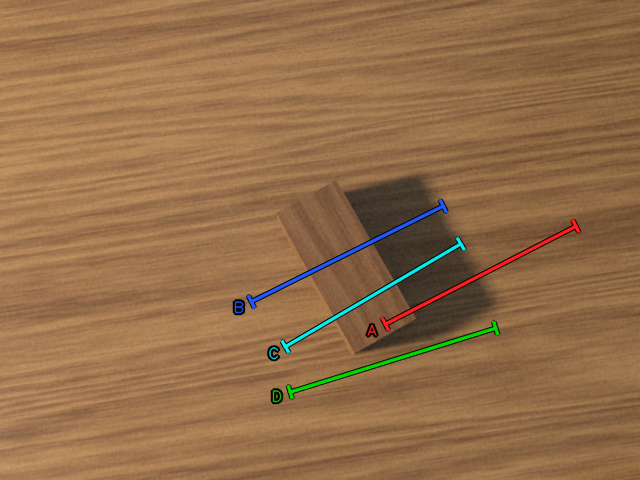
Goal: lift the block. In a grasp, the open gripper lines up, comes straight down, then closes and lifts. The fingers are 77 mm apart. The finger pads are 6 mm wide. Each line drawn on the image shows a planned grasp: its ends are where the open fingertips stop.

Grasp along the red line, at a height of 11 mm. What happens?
A finger hits the block on the way in.
